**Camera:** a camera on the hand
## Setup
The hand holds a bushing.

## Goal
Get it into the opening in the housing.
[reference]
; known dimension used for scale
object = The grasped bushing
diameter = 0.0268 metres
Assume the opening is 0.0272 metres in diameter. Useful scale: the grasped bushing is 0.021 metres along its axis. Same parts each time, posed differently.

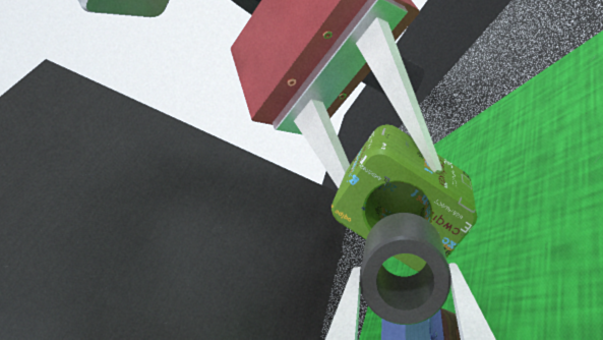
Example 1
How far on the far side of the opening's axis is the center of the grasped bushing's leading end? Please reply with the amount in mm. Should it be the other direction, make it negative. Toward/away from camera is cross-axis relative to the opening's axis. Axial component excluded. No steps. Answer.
-3
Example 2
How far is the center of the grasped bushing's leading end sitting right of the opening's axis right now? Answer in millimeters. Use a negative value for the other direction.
4
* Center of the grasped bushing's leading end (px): (403,251)

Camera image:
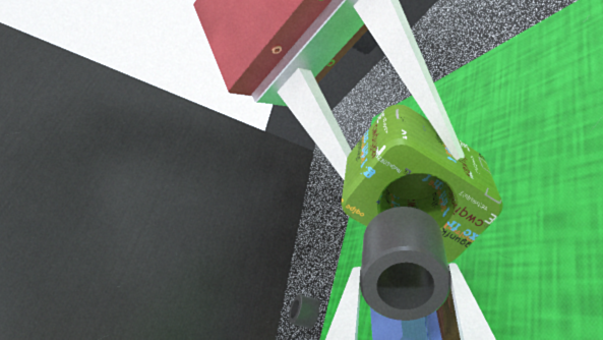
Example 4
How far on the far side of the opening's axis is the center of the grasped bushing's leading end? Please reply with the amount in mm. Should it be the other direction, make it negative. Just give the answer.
3
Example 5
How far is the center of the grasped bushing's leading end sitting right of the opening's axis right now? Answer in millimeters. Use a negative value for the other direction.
-6
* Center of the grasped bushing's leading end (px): (403,241)
